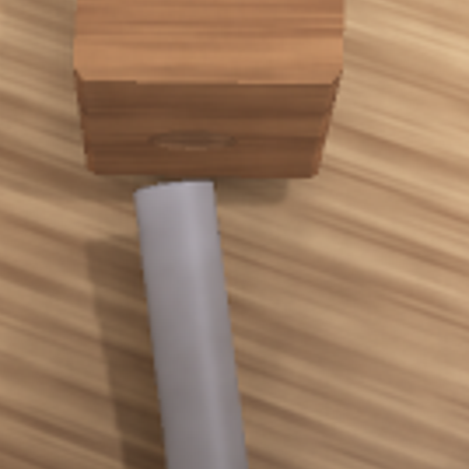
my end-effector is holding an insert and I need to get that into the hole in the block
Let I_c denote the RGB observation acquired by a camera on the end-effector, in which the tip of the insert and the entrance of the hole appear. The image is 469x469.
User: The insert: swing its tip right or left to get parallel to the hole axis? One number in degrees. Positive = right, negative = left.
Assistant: 10

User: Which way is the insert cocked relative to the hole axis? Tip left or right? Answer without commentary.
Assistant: Left

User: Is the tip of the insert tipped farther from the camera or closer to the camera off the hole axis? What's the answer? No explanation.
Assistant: Closer

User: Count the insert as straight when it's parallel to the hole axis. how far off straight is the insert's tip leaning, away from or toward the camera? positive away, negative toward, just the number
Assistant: -10°

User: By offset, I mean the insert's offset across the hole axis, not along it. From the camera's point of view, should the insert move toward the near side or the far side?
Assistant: Toward the near side.

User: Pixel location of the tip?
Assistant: x=172, y=185

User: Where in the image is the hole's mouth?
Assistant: x=192, y=140

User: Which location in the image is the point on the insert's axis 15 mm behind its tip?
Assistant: x=189, y=320

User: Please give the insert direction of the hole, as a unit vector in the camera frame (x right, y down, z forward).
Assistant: [0.06, -0.98, 0.19]

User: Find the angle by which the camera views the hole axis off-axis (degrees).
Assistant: 66

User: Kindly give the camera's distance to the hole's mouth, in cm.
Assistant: 17.0 cm

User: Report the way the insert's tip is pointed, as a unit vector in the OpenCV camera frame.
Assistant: [-0.12, -0.99, 0.02]

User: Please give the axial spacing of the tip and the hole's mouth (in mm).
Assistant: 4.8

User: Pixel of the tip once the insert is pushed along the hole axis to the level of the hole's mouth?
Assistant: x=174, y=145

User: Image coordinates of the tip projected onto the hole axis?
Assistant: x=190, y=181
